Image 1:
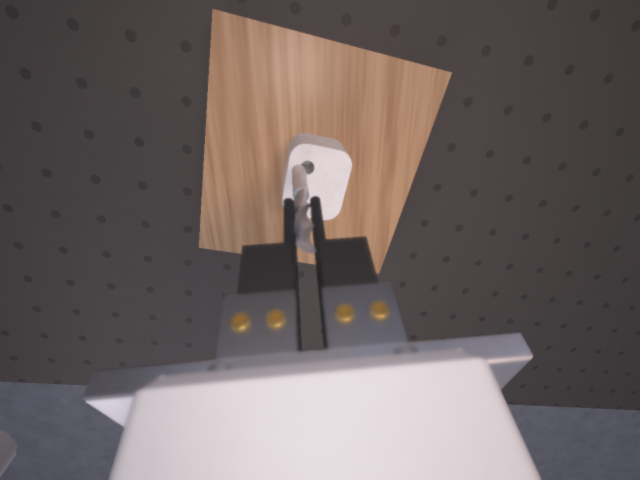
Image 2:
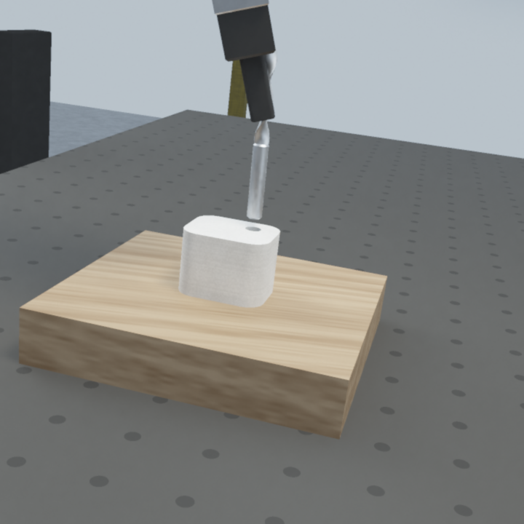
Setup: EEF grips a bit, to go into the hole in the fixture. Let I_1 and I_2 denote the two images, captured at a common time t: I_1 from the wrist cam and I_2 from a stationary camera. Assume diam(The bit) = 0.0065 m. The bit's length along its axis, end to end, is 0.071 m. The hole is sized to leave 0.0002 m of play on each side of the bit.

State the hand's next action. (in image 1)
Shift the bit 4.4 mm right. Then slide it straight in.
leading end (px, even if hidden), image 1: [298, 170]
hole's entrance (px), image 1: [307, 167]
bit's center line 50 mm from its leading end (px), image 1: [302, 215]
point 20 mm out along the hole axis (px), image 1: [309, 180]
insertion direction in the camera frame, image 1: [-0.08, -0.48, 0.88]
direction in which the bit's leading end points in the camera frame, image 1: [-0.09, -0.49, 0.87]
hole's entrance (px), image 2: [253, 228]
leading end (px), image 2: [254, 217]
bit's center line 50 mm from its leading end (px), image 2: [265, 100]
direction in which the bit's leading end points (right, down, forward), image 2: [-0.09, 0.94, 0.32]
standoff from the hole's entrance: 3.7 mm
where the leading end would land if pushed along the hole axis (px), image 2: [253, 226]
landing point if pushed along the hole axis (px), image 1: [298, 168]
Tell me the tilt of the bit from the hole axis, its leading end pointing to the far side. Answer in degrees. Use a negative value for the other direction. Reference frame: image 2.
0
